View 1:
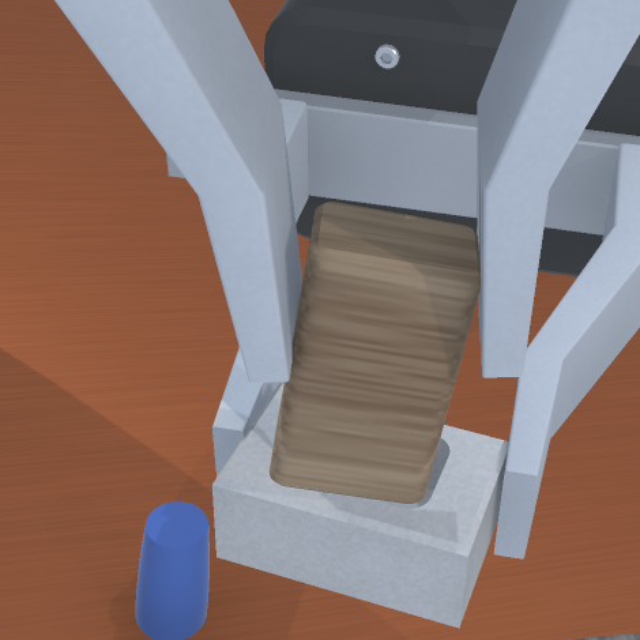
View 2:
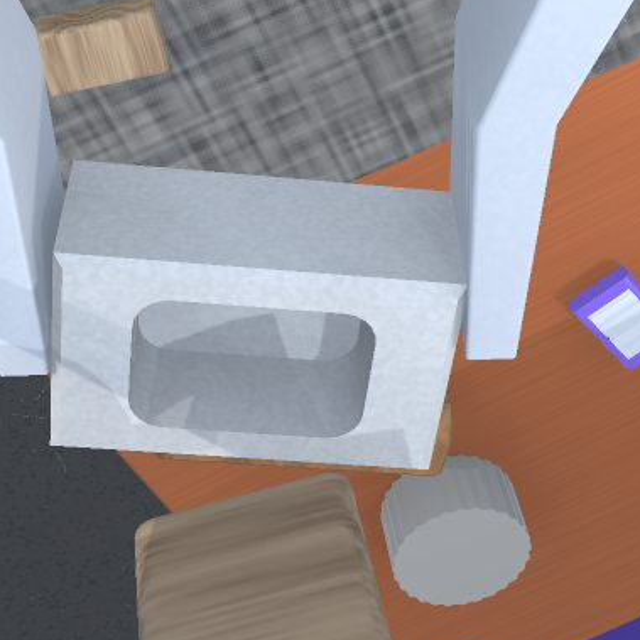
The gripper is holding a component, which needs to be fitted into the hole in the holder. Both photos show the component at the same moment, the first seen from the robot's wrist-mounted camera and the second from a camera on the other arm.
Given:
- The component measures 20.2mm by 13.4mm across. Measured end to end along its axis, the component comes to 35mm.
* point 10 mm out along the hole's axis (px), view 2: (248, 447)
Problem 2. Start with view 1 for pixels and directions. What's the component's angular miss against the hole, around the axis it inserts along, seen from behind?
17.7 degrees counterclockwise
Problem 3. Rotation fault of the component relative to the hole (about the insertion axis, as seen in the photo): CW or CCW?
CCW
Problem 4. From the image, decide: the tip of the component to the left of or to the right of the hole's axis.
left
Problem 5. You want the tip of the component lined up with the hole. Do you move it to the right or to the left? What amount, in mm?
2 mm right
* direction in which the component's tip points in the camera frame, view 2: [-0.16, -0.45, 0.88]
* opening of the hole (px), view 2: (250, 371)
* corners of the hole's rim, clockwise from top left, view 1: (314, 403), (455, 440), (423, 514), (273, 472)
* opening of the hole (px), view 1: (366, 456)
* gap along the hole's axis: 10 mm
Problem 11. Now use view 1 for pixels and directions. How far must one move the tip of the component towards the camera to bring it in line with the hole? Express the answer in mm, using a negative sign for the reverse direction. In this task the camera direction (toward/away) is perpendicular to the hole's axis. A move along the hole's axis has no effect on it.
-12
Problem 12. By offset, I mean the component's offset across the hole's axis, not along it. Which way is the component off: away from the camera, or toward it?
toward
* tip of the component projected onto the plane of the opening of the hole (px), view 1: (346, 518)
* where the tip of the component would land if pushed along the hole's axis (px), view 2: (255, 466)
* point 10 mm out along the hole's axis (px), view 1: (368, 404)
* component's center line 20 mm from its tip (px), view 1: (376, 340)
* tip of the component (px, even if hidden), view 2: (253, 544)
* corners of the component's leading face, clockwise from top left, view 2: (140, 522), (338, 471), (362, 564), (172, 615)
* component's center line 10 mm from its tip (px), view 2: (265, 622)
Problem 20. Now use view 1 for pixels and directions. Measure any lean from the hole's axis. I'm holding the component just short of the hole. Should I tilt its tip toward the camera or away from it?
Away from the camera.
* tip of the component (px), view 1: (348, 465)
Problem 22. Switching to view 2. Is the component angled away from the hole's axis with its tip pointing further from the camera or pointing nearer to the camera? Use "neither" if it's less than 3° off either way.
further
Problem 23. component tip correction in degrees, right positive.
6.7
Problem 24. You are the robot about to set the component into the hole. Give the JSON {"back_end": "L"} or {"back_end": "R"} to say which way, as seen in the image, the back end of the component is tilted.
{"back_end": "R"}
